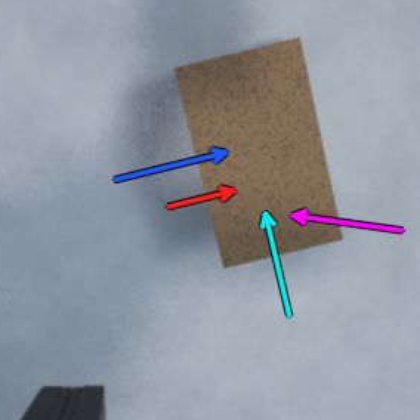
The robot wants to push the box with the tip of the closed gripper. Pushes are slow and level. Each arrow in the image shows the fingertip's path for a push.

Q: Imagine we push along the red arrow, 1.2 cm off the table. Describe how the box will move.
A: It slides, and turns counterclockwise by about 30° (seen from above).
